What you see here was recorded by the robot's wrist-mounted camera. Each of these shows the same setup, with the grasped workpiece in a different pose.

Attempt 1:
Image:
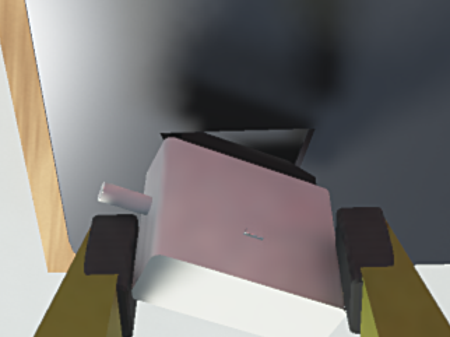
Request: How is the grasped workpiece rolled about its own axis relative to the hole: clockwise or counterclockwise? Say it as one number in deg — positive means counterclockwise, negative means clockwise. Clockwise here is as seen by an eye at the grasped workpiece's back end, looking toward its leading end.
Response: -25.6
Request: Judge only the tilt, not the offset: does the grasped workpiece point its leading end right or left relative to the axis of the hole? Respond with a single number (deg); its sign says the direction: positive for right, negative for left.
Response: 1.1
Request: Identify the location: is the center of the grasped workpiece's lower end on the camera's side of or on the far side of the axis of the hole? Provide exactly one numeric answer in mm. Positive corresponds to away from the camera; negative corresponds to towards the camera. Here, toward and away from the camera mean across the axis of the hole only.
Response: -2.4
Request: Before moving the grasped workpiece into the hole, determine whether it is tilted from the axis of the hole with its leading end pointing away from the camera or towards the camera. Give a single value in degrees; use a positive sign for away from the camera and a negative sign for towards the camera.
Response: -2.9
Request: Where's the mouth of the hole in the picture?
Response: [238, 156]

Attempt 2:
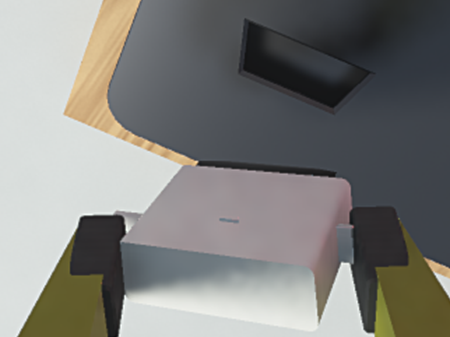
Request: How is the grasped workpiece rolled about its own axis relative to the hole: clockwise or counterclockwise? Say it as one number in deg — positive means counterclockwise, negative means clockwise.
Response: 29.2
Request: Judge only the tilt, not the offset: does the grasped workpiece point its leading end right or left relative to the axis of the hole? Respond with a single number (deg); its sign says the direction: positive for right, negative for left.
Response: 12.1
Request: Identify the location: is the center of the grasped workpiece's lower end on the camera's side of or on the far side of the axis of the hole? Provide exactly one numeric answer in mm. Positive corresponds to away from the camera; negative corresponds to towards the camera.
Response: 14.6
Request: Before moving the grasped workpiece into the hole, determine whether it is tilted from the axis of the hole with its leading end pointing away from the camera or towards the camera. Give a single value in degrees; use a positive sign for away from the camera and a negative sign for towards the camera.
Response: 3.4
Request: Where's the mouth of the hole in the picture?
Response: [298, 70]

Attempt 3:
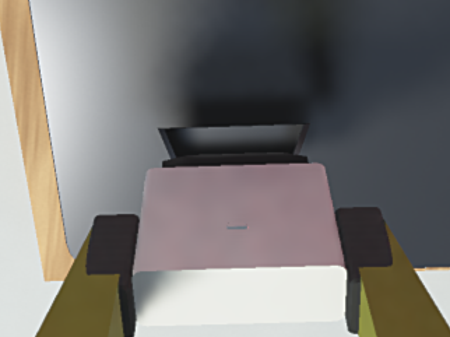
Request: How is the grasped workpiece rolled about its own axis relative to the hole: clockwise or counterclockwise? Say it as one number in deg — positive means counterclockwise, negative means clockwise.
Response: 0.0
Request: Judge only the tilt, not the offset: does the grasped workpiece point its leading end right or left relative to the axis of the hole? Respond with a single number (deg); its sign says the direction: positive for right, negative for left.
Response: 0.0
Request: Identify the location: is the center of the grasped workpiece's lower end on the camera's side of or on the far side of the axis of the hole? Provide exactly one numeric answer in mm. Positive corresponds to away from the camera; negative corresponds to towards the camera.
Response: 0.0
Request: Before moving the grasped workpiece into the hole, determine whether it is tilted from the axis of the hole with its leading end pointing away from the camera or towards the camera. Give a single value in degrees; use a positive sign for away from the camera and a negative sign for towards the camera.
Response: 0.0
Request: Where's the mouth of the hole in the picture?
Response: [234, 152]

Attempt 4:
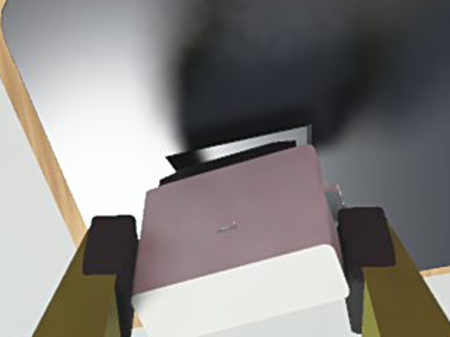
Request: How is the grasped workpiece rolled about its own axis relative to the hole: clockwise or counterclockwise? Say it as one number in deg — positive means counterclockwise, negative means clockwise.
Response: 1.6
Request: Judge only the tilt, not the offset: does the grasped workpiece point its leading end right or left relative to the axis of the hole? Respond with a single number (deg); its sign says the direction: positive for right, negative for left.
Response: -6.2
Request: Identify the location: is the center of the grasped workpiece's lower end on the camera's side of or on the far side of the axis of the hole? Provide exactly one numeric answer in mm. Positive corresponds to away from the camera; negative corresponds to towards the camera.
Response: -0.7
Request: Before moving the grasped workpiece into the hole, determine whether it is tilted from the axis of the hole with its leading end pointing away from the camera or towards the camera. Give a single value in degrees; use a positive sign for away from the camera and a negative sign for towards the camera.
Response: -3.0
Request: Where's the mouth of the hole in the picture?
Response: [245, 168]

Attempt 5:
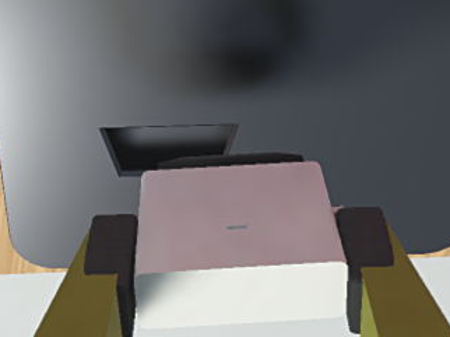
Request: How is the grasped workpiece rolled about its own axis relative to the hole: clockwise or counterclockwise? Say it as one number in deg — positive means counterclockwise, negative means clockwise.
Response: 2.6
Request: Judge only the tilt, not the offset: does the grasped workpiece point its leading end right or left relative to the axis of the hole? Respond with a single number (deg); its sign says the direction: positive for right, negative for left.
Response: 1.2
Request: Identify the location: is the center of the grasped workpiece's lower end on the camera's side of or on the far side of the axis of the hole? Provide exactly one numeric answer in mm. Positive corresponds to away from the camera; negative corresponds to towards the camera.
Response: -7.2
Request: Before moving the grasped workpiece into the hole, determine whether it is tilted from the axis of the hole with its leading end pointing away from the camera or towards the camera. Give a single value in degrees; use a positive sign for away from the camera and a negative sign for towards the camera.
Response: 0.1
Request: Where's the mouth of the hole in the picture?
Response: [169, 150]
